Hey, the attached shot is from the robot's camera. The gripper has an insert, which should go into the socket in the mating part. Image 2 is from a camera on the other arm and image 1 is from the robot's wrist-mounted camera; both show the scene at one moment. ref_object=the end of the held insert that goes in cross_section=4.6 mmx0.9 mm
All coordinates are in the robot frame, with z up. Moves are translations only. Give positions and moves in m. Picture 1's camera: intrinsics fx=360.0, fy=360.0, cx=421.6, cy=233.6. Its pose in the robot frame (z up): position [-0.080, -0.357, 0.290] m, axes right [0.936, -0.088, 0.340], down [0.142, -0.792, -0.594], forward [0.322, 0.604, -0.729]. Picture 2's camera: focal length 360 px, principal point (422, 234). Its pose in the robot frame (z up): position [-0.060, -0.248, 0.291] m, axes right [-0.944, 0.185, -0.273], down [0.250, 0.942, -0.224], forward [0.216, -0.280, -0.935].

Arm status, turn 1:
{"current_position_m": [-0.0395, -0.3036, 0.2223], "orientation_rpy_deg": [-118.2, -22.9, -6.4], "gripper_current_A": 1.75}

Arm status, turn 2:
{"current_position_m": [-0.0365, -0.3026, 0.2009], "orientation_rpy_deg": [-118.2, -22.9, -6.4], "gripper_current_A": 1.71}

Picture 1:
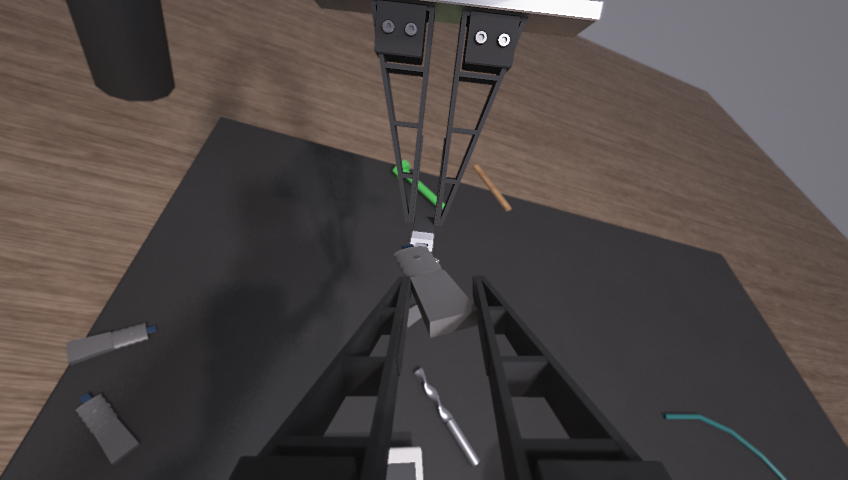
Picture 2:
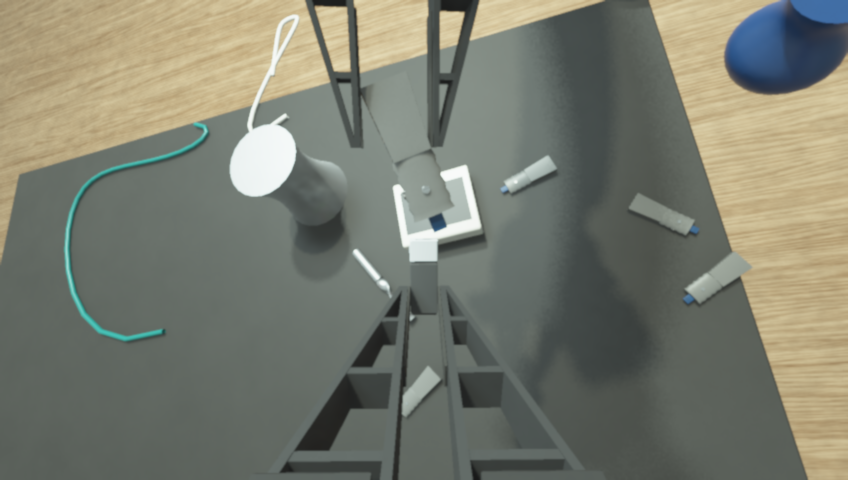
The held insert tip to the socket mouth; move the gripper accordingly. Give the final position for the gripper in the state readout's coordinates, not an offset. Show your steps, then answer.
Now at [-0.0365, -0.3026, 0.2009]
Move by [0.0059, 0.0015, -0.0001]
x: -0.0365 + 0.0059 = -0.0306
y: -0.3026 + 0.0015 = -0.3011
z: 0.2009 - 0.0001 = 0.2008
So: [-0.0306, -0.3011, 0.2008]
